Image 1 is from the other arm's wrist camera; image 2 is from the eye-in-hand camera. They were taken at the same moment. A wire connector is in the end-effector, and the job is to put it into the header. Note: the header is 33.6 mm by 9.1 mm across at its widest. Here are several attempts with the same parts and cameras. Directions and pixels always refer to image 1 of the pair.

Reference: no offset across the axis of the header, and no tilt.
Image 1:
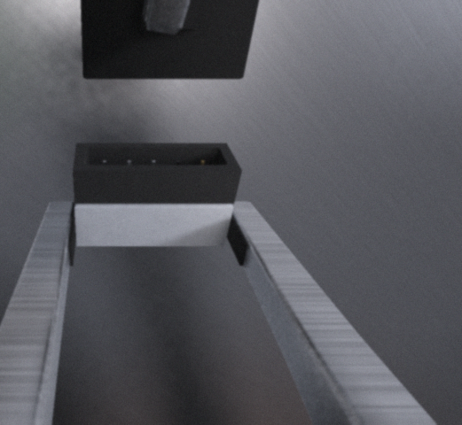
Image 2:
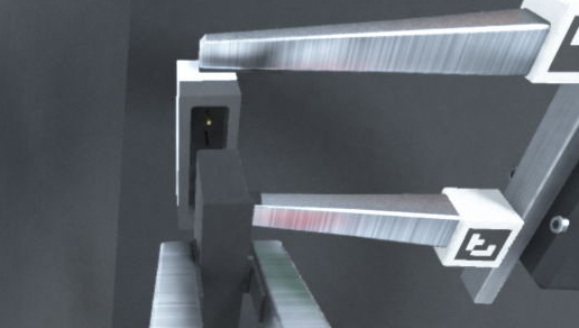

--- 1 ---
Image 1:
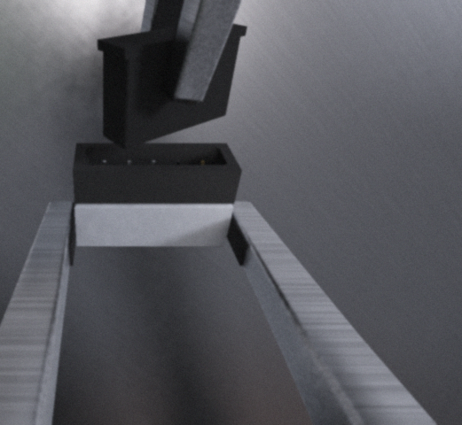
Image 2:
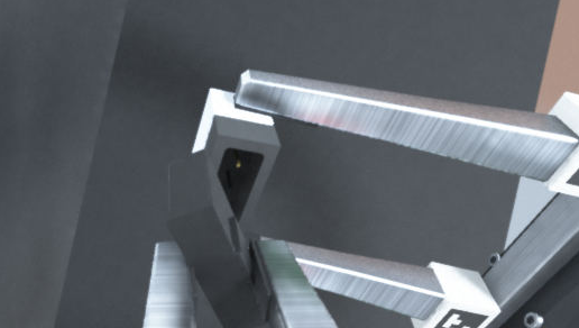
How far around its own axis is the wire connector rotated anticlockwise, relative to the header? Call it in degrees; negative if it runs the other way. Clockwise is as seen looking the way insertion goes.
35
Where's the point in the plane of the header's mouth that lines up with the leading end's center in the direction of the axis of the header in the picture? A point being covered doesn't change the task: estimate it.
[165, 148]
